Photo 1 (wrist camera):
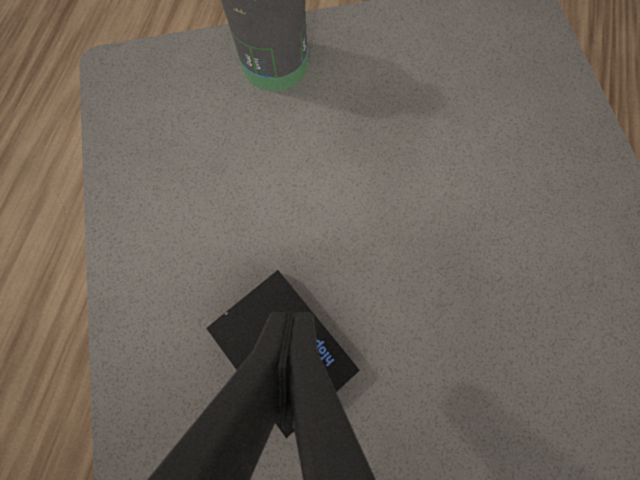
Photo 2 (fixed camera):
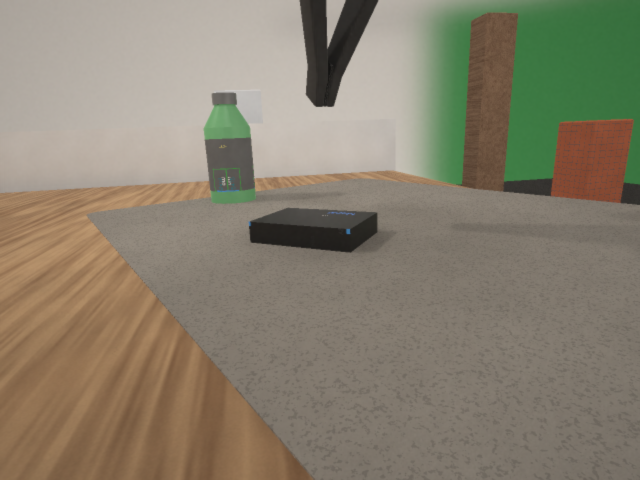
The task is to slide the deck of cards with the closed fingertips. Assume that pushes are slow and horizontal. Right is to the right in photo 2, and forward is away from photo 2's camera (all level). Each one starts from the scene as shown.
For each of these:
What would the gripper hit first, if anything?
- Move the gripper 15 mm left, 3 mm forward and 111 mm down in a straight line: The deck of cards
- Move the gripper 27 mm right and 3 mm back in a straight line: Nothing
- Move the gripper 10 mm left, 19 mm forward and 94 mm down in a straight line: The deck of cards
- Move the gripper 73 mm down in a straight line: Nothing
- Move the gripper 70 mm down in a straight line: Nothing
